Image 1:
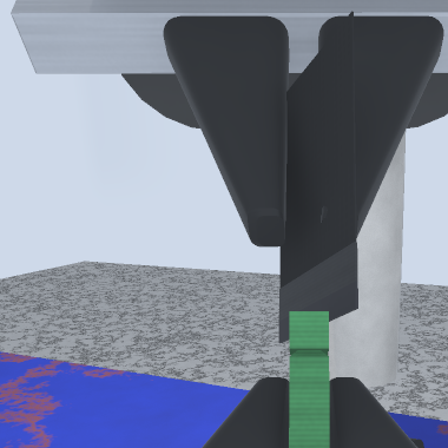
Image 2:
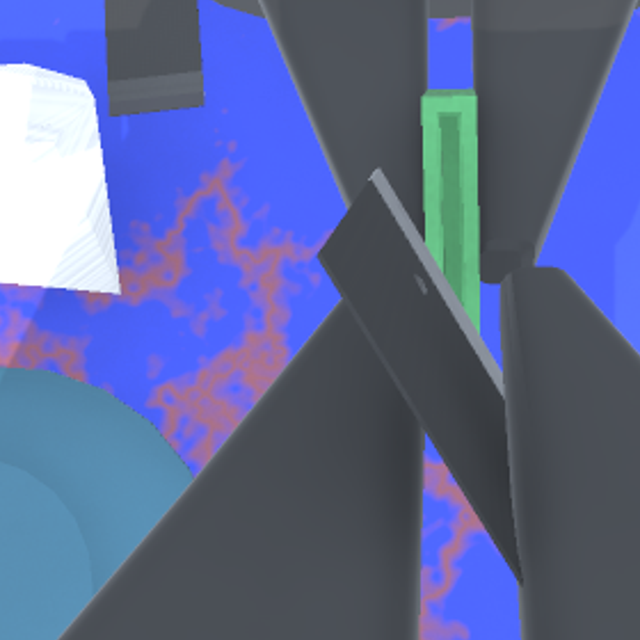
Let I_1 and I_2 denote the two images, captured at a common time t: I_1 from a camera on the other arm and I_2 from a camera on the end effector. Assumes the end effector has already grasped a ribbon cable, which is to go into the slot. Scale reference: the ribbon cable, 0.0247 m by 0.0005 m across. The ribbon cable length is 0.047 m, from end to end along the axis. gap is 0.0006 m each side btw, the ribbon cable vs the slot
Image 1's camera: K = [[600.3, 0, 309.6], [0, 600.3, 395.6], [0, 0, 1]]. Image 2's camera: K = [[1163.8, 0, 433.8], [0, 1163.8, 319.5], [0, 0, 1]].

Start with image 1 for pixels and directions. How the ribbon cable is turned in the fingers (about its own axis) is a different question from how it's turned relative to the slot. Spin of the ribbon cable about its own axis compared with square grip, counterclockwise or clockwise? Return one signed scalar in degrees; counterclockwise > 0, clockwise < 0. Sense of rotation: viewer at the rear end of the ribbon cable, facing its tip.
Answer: 29
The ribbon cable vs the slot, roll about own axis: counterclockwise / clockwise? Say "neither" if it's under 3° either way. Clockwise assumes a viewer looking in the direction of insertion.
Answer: counterclockwise
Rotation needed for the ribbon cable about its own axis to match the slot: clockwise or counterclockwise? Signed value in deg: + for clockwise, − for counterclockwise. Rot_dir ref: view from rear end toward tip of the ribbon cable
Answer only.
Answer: 29
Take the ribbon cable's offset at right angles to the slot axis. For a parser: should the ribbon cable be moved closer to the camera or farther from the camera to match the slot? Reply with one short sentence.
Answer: It should be moved closer to the camera.
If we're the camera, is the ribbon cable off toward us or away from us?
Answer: away from us
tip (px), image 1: (314, 327)
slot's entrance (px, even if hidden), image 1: (309, 337)
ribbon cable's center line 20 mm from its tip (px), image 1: (313, 210)
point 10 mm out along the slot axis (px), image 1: (309, 276)
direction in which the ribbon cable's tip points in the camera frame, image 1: [0.00, 0.99, -0.14]
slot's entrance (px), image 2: (452, 250)
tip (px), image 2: (443, 280)
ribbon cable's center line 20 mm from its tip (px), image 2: (440, 328)
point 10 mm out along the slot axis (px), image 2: (451, 268)
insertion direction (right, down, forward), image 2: [0.02, -0.23, 0.97]
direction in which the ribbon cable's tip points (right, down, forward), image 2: [0.02, -0.23, 0.97]
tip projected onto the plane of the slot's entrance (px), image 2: (444, 275)
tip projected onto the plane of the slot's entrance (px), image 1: (314, 341)
